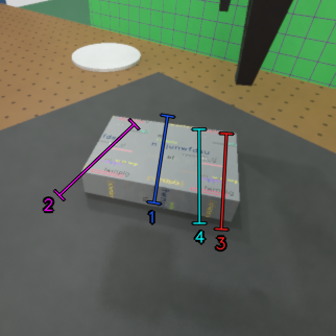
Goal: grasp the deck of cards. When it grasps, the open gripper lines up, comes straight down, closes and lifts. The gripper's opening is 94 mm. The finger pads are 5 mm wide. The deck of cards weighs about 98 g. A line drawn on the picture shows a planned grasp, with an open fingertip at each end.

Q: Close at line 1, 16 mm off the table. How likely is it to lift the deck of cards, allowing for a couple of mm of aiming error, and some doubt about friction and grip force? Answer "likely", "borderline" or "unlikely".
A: likely
